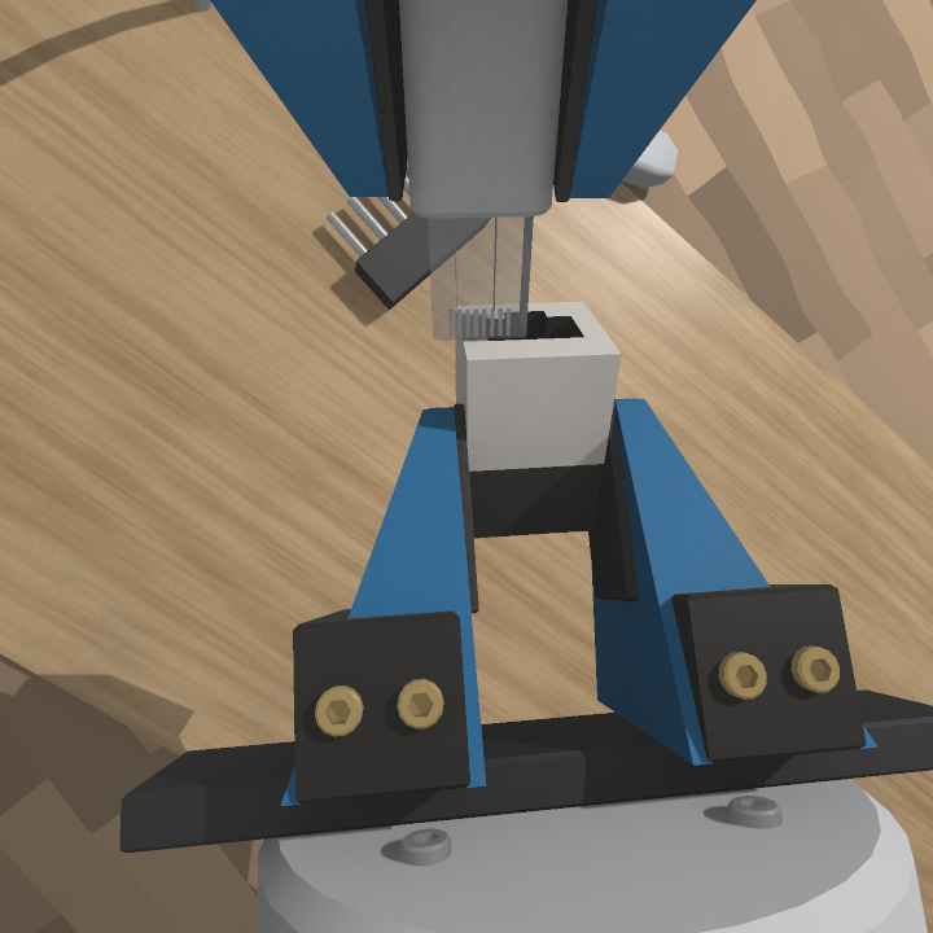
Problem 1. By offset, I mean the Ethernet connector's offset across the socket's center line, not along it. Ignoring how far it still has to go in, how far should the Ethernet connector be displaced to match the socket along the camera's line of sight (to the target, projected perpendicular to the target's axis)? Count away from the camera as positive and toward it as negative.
+1 mm
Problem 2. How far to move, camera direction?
1 mm away from the camera.
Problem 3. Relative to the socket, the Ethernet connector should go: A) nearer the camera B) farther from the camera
B
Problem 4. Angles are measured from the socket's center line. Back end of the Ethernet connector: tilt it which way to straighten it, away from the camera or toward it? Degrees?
Away from the camera, 2°
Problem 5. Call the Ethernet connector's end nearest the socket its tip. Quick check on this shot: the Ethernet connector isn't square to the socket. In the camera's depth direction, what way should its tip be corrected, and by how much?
Toward the camera, 2°
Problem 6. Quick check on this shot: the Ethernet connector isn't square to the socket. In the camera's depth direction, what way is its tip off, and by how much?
Away from the camera, 2°
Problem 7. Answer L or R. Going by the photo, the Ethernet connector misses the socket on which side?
L
